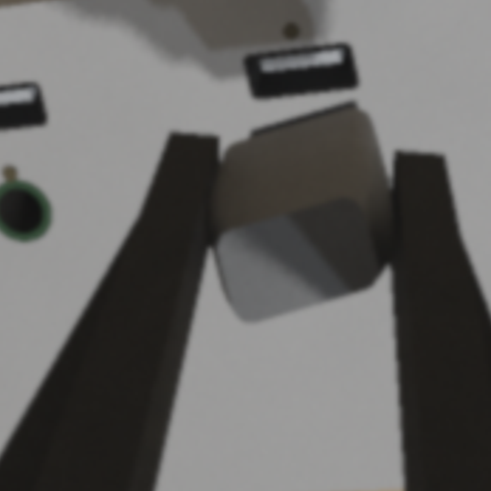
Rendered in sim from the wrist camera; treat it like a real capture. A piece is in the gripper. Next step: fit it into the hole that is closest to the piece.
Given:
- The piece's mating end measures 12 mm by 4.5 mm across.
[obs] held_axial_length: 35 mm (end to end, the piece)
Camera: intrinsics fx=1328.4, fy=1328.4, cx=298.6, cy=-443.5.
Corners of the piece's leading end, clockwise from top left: [249, 129], [356, 98], [368, 140], [260, 171]
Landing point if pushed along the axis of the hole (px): [327, 68]
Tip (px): [308, 134]
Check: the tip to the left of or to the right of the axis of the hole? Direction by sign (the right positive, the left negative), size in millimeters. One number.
3
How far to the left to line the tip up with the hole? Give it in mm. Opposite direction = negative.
3
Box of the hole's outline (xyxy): [247, 46, 355, 96]
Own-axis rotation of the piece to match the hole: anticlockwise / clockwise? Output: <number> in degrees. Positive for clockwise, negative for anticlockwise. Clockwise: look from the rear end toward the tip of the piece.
5
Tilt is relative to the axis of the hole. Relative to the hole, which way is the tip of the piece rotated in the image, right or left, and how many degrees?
Left, 3 degrees
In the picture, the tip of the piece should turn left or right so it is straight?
right
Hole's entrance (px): [301, 71]
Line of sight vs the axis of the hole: 31°
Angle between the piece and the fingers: 5°
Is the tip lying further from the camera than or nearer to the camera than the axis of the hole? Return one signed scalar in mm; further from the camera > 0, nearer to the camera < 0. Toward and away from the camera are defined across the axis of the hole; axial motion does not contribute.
-2
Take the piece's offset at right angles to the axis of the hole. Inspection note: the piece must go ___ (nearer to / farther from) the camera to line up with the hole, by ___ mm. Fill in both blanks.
Farther from, 2 mm
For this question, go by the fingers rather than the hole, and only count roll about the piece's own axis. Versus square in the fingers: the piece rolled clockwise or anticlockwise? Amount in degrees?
Anticlockwise, 20°
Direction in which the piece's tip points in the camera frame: [0.03, 0.14, 0.99]
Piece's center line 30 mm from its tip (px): [299, 238]
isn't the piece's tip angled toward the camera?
no
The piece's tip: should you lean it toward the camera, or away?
toward
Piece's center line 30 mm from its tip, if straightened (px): [252, 333]
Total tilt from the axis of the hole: 18°
